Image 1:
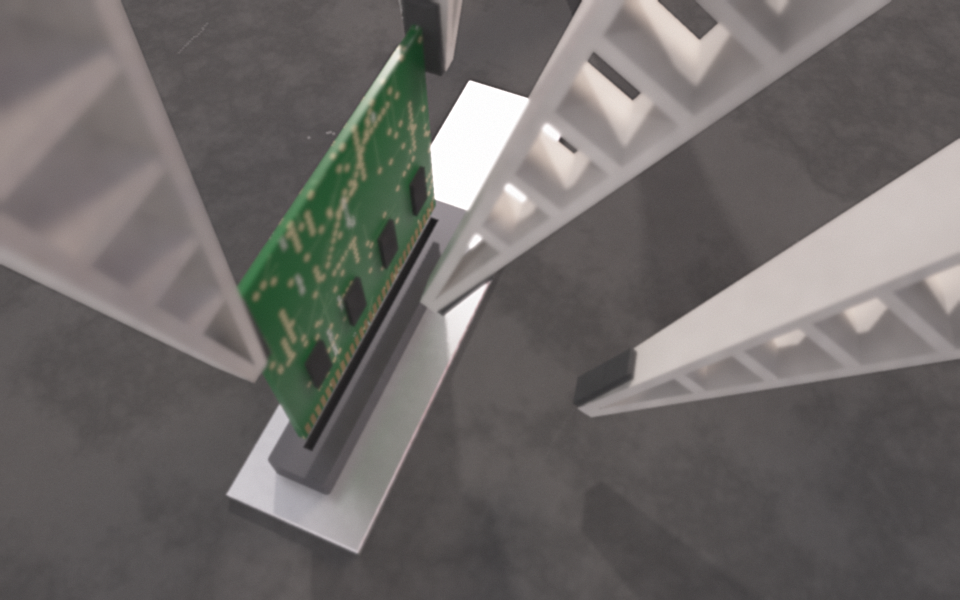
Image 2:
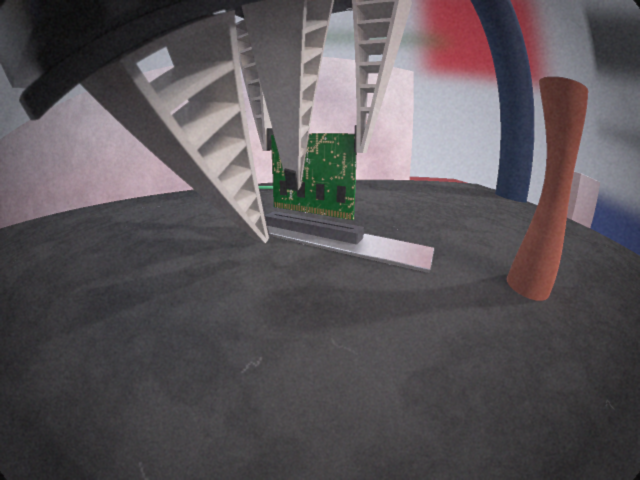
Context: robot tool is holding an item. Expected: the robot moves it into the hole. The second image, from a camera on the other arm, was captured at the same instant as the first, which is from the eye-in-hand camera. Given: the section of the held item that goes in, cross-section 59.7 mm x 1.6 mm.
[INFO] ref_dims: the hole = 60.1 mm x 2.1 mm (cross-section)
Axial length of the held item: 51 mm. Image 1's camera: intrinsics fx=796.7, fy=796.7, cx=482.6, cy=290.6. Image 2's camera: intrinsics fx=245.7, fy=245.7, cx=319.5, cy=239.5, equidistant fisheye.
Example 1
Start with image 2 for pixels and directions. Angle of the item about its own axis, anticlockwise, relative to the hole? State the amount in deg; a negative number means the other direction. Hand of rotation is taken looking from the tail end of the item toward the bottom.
0.0

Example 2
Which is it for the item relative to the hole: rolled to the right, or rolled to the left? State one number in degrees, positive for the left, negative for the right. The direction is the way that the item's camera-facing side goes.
0.0

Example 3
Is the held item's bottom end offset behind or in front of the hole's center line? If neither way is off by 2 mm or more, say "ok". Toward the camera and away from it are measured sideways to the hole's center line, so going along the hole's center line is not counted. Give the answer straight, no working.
ok

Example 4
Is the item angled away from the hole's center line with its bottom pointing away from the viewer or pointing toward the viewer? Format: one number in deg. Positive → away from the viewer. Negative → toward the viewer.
0.0

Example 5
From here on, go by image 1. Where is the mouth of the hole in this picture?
[376, 324]

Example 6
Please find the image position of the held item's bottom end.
[373, 311]

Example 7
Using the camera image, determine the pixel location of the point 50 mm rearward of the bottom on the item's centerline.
[334, 153]

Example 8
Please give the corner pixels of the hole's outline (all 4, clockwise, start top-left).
[429, 218], [438, 221], [313, 449], [304, 445]

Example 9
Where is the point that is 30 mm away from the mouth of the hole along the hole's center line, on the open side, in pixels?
[357, 246]

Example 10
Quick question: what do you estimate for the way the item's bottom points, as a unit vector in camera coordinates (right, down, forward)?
[0.00, 0.51, 0.86]

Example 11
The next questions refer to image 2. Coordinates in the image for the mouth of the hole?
[310, 220]

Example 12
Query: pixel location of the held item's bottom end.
[310, 212]

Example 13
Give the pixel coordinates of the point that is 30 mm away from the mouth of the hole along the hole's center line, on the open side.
[310, 175]

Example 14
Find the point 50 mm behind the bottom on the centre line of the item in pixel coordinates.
[310, 134]

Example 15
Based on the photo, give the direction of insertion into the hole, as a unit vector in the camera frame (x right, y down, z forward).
[-0.01, 0.92, 0.39]

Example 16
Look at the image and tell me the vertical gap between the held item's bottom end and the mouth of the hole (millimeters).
5.5 mm

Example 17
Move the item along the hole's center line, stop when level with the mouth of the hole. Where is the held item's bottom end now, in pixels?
[310, 220]

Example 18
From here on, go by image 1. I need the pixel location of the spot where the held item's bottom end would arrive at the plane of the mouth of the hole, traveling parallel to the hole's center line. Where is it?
[376, 324]

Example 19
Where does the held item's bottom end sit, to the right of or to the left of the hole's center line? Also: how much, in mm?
Left, 0.1 mm
